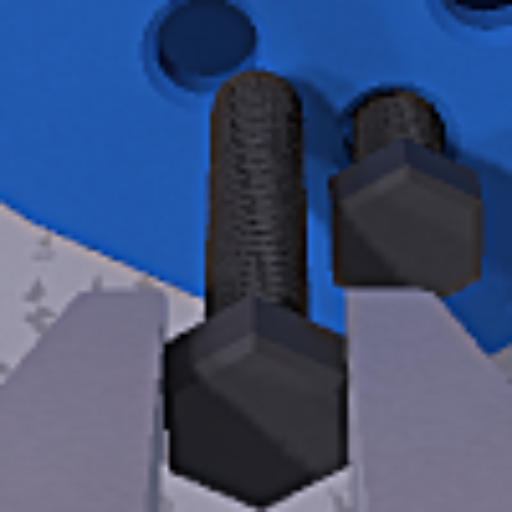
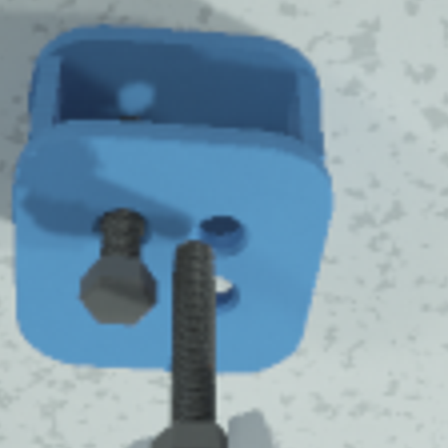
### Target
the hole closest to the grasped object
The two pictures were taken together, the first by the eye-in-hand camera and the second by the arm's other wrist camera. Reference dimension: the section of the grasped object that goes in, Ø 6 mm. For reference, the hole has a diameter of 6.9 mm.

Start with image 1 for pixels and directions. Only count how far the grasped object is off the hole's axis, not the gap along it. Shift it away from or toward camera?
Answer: Toward
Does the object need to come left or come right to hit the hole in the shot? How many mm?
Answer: Left, 3.3 mm
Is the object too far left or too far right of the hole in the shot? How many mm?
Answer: Right, 3.3 mm
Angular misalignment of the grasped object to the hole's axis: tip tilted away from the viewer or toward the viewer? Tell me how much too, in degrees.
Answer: 0°
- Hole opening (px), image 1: (207, 52)
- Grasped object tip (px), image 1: (256, 109)
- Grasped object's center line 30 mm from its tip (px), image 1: (256, 348)
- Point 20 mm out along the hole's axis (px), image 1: (201, 192)
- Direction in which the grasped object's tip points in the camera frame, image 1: [0.00, -0.52, 0.86]
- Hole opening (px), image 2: (220, 236)
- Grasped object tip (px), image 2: (194, 253)
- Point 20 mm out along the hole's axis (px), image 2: (221, 340)
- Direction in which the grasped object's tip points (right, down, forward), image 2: [0.00, -0.81, 0.58]
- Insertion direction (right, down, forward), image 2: [0.00, -0.81, 0.58]
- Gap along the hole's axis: 4.2 mm
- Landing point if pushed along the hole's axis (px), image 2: (194, 233)
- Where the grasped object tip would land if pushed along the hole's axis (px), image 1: (256, 82)
